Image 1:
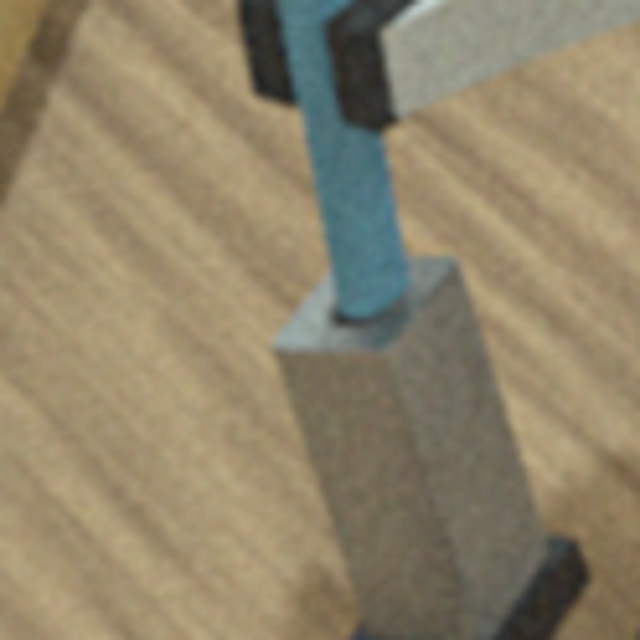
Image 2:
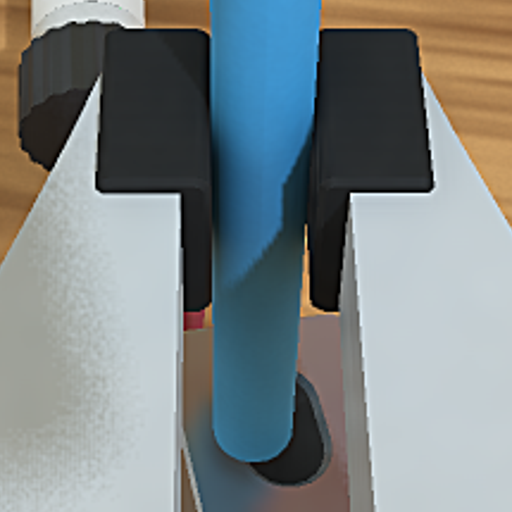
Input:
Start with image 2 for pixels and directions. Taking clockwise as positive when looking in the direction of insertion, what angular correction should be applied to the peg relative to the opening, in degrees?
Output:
-12.5°

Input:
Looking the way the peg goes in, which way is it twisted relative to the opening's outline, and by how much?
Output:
Clockwise, 12.5°

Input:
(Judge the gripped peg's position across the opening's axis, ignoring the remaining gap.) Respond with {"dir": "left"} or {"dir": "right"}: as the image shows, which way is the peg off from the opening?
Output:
{"dir": "left"}

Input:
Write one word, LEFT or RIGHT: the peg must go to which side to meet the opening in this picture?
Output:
RIGHT

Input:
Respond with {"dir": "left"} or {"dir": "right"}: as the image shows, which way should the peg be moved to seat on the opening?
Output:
{"dir": "right"}

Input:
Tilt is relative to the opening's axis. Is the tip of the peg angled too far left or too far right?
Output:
Too far right

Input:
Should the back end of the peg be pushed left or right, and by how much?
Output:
Right, 6.4°

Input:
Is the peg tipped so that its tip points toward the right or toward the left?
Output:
Its tip points toward the right.

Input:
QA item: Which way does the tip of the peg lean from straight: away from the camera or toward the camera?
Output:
The tip leans 3.9° away from the camera.
